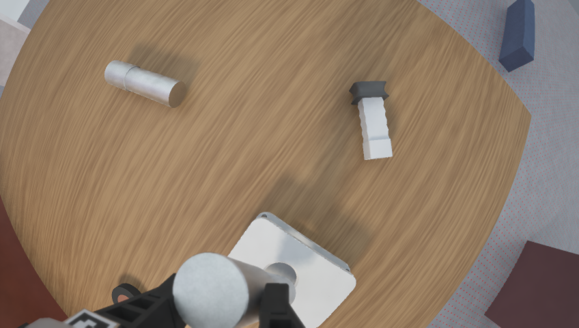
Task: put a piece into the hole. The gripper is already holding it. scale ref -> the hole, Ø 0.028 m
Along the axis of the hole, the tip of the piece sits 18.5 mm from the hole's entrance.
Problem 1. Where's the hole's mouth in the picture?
(279,278)

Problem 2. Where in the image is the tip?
(278,292)

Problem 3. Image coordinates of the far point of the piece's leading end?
(273,308)

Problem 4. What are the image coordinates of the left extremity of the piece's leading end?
(261,289)

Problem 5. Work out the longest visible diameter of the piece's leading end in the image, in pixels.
35

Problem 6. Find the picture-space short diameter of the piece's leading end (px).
34

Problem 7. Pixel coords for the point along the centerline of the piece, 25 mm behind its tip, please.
(269,293)

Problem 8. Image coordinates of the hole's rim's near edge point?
(282,263)

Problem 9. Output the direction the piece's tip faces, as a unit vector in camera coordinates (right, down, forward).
[0.18, 0.50, 0.85]

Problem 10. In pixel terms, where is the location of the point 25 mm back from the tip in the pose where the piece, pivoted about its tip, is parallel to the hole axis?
(275,310)

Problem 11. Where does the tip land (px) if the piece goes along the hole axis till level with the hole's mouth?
(279,282)

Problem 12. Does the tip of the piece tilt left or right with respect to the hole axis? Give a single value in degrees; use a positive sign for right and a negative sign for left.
12.7

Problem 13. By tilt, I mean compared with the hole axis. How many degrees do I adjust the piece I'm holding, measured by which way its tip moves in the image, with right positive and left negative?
-12.7°

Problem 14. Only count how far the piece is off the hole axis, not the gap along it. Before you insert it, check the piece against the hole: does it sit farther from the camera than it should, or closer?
Farther

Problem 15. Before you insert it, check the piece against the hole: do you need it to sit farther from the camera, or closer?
Closer

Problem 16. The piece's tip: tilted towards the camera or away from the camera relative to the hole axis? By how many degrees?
27.1 deg away
